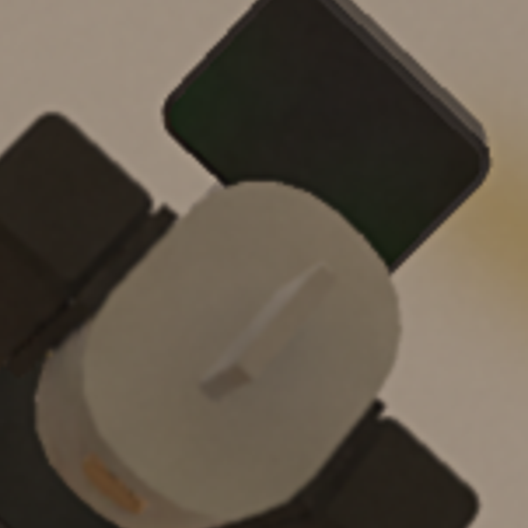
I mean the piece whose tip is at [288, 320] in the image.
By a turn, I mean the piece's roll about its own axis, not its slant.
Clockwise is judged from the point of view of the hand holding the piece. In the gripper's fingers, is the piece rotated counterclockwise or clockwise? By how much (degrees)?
counterclockwise, 1 deg
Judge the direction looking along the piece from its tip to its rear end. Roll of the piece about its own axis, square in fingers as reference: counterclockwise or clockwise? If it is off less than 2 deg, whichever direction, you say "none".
none
